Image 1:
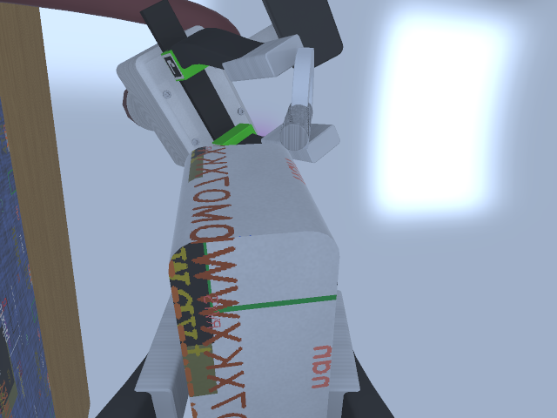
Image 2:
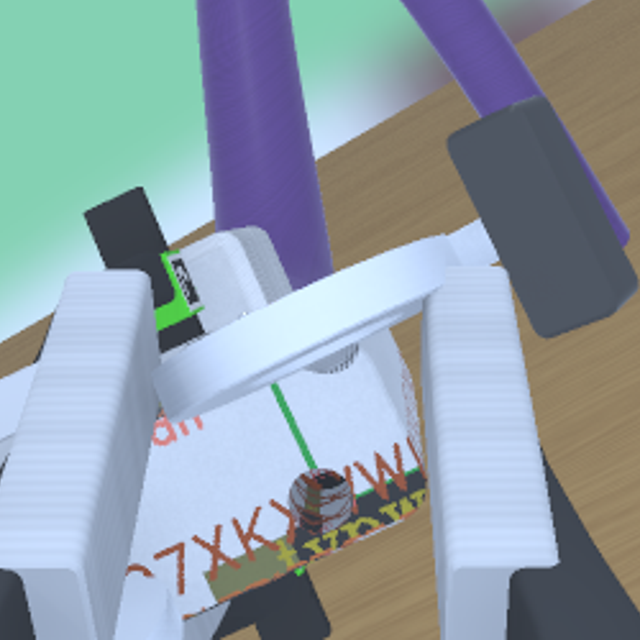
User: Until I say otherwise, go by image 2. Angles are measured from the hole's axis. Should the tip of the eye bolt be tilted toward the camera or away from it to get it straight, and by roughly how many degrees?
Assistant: Toward the camera, 17°
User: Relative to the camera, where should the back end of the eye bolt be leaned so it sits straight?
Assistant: Away from the camera
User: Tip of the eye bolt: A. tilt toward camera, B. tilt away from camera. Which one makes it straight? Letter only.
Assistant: A
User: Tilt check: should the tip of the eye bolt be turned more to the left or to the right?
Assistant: left
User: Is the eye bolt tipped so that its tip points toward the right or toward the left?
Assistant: Its tip points toward the right.
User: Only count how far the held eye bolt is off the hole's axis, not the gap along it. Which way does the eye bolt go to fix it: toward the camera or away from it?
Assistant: Away from the camera, 30.3 mm.
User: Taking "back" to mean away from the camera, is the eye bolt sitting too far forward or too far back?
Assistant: too far forward
